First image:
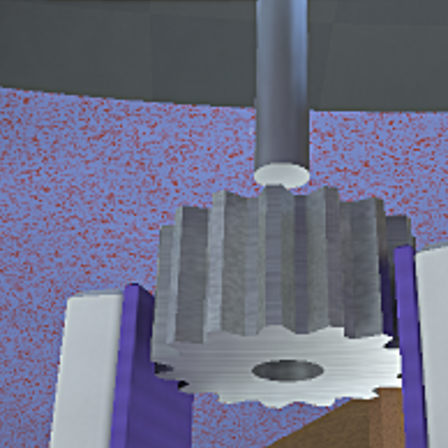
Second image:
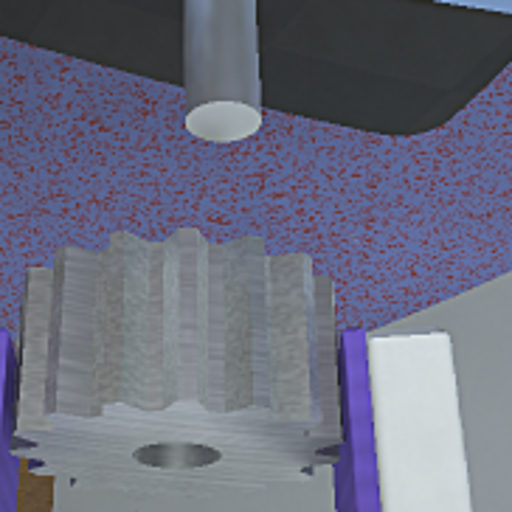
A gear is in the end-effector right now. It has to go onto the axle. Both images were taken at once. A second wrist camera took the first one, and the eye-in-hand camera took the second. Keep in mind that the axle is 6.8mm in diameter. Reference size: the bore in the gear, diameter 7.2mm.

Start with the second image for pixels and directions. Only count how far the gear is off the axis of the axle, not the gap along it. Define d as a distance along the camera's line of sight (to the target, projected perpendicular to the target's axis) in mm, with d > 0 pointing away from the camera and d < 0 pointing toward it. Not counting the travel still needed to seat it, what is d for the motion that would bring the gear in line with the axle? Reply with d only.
-9
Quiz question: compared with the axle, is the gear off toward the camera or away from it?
Away from it
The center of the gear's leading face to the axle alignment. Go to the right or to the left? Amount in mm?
4 mm right
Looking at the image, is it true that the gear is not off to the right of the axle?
Yes
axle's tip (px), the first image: (281,176)
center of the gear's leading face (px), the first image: (287,242)
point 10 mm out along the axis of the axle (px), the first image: (281,248)
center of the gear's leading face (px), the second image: (177,298)
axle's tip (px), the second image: (223,122)
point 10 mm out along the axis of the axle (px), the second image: (225,216)
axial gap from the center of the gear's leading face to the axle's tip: 14 mm
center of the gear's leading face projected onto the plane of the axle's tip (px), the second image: (177,171)
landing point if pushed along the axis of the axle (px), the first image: (287,137)
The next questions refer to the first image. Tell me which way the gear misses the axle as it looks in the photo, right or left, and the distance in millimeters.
Right, 1 millimeter
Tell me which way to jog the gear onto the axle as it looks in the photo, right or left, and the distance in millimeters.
Left, 1 millimeter
